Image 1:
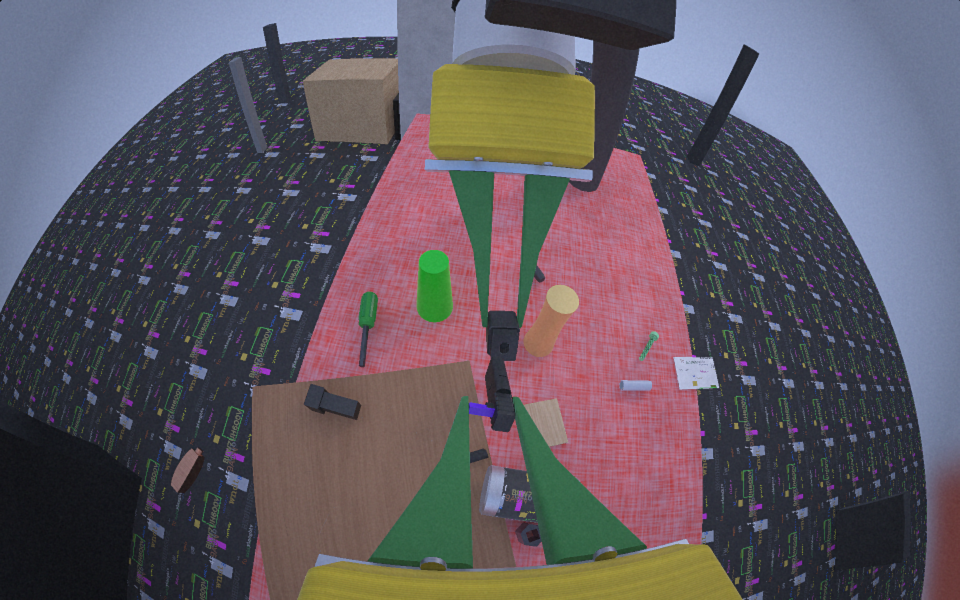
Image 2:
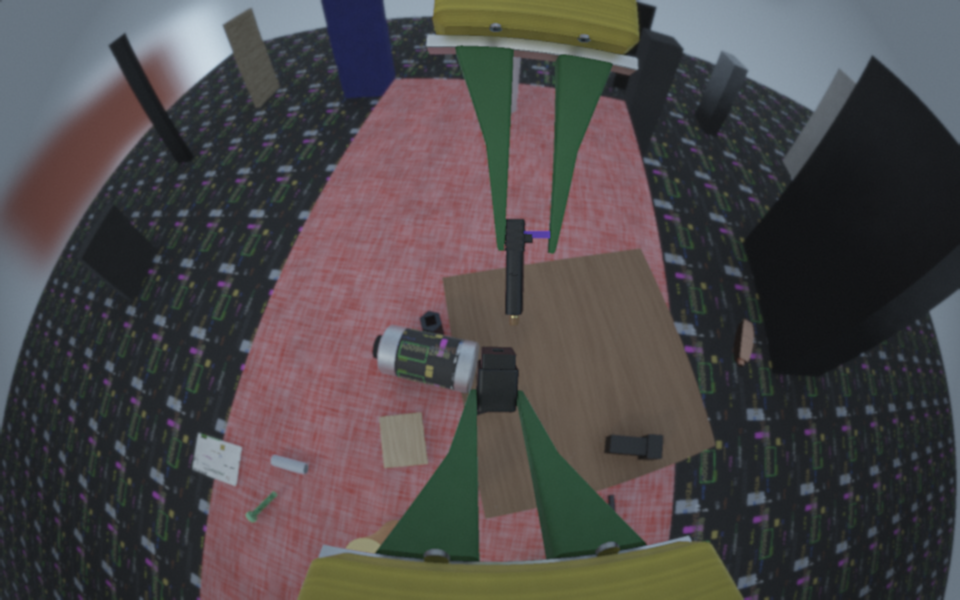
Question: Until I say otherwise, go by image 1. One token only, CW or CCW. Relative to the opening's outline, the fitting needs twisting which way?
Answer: CCW
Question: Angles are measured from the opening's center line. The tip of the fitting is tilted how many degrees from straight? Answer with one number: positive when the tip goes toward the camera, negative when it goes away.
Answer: -3.1°
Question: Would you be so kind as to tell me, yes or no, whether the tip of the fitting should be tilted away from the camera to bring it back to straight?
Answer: No
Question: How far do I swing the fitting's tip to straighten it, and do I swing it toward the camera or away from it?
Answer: 3.1°, toward the camera
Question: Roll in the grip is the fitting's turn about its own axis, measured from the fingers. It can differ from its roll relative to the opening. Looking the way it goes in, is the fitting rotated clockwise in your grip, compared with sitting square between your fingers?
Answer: Yes
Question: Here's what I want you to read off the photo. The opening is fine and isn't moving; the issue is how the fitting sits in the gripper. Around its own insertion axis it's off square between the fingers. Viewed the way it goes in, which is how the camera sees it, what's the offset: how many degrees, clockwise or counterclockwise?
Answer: 12.5 degrees clockwise
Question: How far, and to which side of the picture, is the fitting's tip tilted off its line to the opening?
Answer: 2.5° to the left
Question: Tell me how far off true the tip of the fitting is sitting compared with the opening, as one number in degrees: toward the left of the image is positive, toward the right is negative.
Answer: 2.5°
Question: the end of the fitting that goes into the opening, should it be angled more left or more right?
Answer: right
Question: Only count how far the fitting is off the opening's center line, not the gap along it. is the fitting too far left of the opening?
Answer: yes
